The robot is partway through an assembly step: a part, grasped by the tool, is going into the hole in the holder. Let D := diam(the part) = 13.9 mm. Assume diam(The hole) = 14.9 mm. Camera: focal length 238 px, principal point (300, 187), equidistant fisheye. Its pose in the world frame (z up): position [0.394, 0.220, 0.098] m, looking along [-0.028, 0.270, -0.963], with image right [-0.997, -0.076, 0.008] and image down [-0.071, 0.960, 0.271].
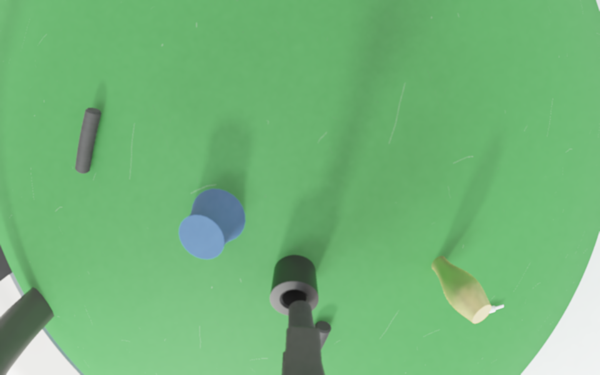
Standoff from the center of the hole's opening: 3 mm
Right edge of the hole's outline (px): (306, 300)

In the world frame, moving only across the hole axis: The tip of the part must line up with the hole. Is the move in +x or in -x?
+x
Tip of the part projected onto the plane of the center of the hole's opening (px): (299, 305)

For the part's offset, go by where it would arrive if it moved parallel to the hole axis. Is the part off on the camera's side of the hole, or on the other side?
the other side

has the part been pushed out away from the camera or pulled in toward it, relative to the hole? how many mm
pushed out away from the camera, 5 mm
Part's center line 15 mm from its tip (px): (300, 322)

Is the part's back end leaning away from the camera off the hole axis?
No
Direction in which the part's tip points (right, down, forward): [-0.03, -0.03, 1.00]
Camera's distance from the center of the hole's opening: 14.8 cm

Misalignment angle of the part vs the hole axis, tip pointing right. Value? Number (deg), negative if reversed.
-1

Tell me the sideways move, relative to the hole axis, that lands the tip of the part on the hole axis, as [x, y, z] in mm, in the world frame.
[3.8, -4.5, 0.0]
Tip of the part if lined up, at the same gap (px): (294, 303)

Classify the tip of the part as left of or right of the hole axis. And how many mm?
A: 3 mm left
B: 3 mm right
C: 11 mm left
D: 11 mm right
B

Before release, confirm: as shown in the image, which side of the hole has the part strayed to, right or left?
Right

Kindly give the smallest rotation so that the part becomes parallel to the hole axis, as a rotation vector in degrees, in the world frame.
[-14, 0, 0]
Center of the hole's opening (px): (294, 300)
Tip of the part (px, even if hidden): (300, 309)
